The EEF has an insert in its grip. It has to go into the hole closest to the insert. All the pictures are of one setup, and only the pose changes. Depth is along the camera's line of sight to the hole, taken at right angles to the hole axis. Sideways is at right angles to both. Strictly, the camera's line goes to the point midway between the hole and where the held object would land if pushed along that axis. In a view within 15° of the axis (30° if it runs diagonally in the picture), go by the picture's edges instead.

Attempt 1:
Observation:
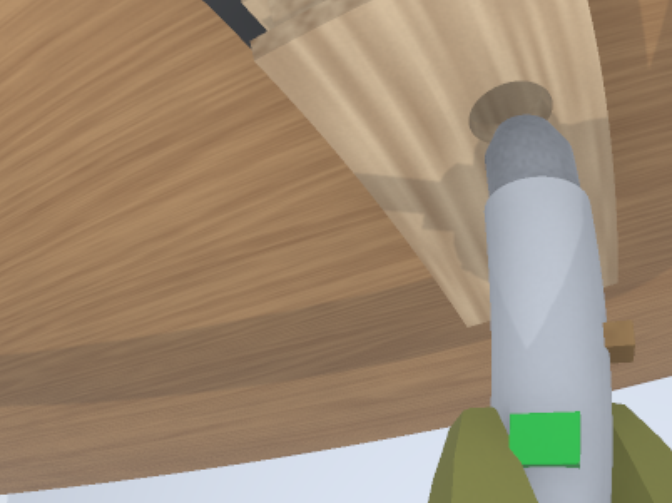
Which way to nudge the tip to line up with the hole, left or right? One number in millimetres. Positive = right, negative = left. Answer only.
-0.6
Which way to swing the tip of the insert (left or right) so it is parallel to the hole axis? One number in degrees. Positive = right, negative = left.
-10.9
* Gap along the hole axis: 3.5 mm

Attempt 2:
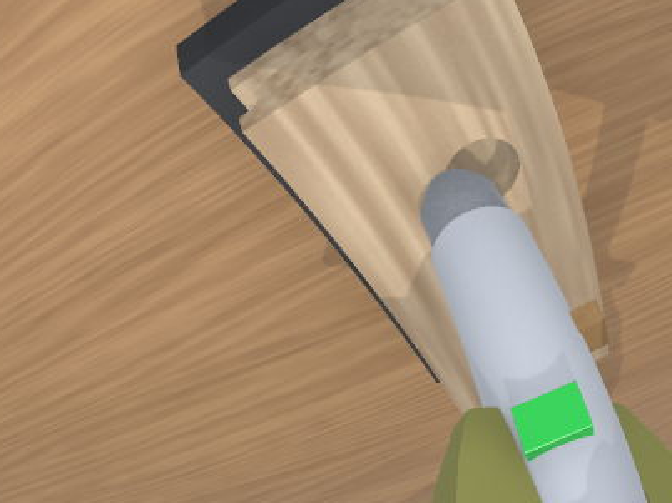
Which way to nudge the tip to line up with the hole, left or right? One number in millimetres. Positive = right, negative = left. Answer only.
6.8
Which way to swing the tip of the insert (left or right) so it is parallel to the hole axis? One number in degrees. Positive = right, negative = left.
-1.6
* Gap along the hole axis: 0.4 mm

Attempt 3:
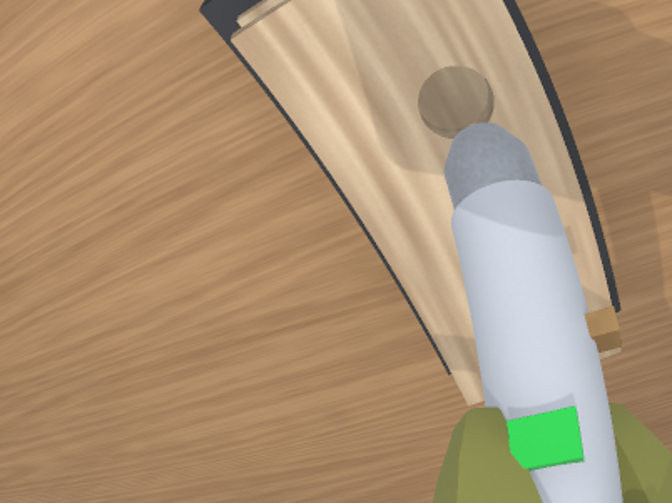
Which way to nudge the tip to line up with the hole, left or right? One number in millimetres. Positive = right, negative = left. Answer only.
-0.1
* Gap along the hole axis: 18.7 mm

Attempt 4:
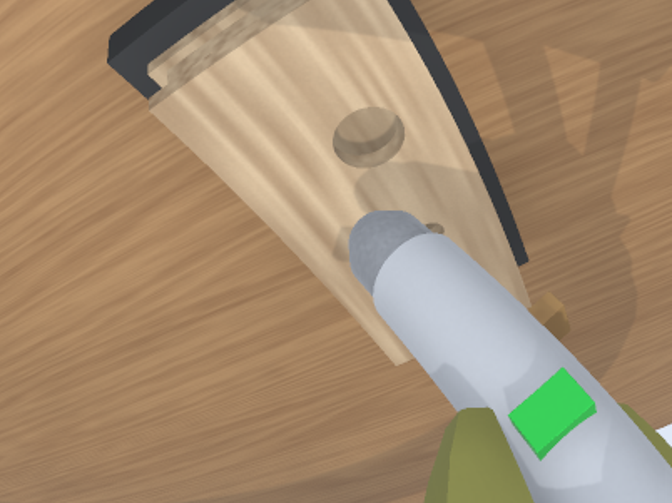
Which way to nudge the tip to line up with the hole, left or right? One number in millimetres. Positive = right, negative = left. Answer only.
6.7
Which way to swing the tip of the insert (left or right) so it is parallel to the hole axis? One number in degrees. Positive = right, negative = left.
18.8
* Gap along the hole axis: 23.9 mm

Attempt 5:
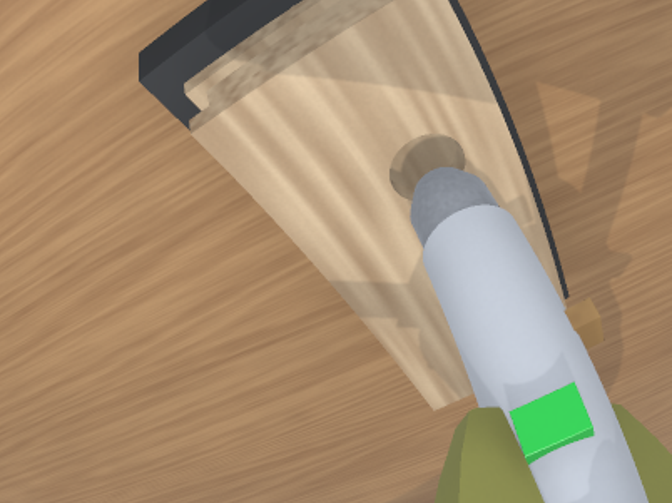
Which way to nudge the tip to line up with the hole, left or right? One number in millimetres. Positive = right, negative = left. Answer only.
0.0
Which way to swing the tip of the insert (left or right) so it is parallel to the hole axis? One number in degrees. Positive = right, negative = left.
0.0
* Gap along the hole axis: 6.8 mm

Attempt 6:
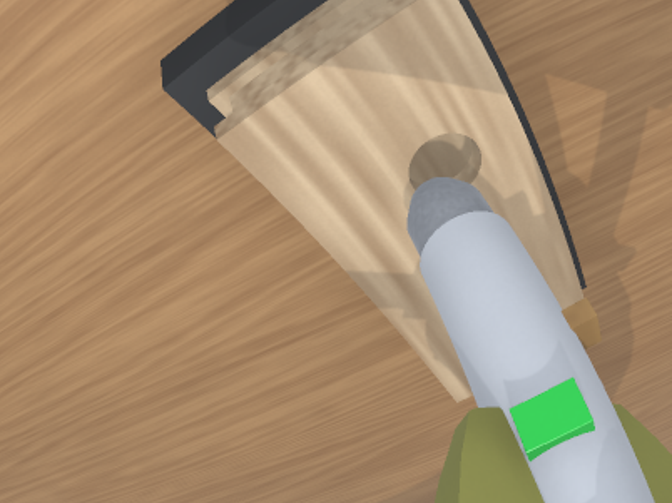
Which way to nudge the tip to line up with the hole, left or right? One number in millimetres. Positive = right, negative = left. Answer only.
4.9
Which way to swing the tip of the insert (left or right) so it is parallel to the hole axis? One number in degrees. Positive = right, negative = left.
2.0
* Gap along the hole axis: 8.8 mm

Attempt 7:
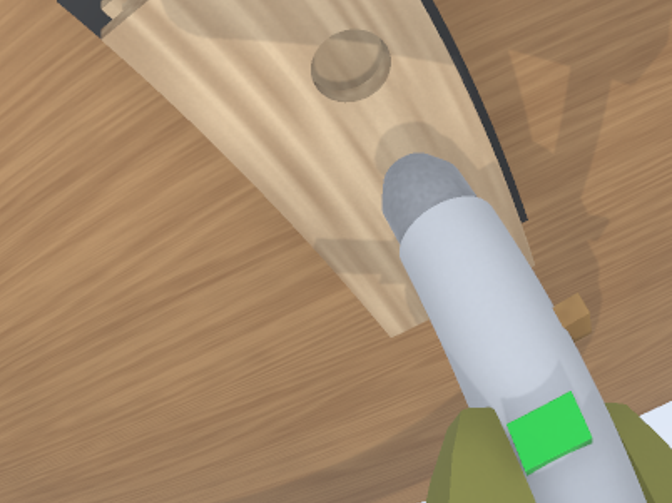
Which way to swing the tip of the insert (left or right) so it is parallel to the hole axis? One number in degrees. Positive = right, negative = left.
2.9
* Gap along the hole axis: 20.2 mm

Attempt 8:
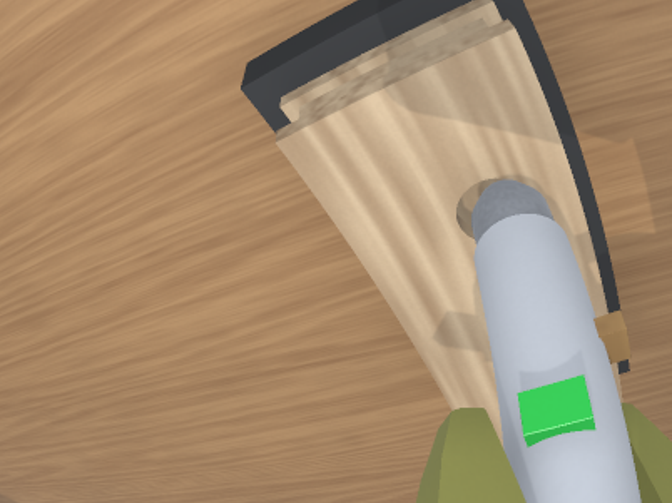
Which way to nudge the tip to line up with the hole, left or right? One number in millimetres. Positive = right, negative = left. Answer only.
-2.8
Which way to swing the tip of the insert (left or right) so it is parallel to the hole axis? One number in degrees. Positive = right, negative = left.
0.0
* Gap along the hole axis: 3.4 mm
